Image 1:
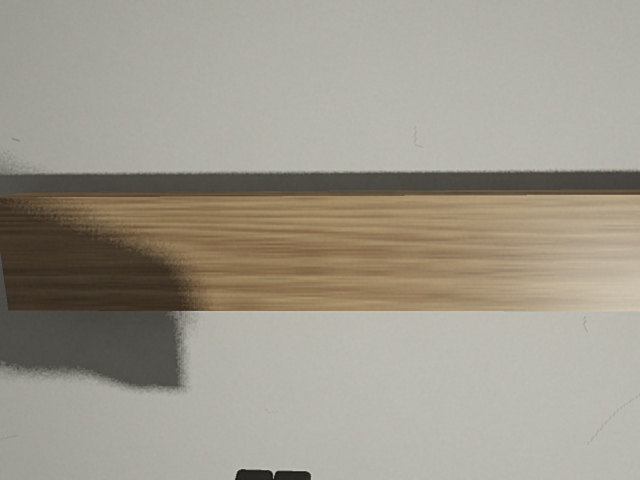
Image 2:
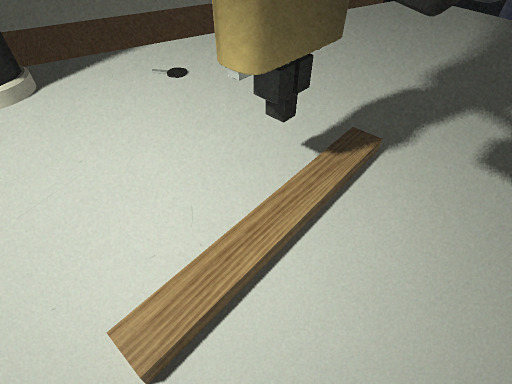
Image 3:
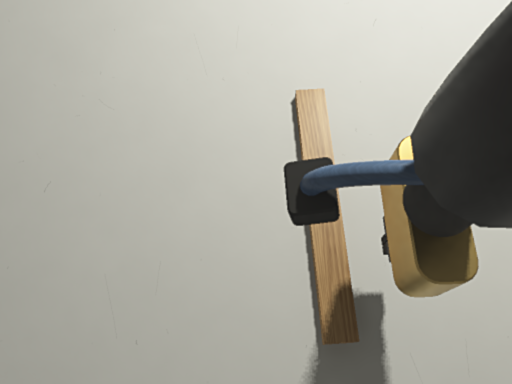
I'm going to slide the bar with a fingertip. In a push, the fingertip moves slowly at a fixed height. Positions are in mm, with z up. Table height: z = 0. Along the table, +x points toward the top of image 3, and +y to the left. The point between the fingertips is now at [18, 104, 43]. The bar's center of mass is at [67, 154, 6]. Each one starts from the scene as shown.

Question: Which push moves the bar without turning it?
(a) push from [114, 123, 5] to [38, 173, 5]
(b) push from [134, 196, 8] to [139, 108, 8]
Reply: (a)

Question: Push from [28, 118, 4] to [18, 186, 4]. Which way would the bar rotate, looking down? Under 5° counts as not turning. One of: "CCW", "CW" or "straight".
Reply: CW

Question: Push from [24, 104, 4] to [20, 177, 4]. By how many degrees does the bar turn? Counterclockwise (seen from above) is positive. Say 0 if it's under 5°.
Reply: -22

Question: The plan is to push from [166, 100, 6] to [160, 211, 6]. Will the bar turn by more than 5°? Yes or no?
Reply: Yes

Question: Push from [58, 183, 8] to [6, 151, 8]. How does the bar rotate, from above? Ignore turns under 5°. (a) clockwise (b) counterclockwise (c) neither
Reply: b

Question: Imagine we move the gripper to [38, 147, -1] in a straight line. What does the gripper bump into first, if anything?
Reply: The bar

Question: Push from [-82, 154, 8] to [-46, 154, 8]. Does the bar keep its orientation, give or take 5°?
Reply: Yes.

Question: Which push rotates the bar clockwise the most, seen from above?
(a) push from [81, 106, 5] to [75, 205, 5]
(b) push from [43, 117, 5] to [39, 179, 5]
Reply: (b)
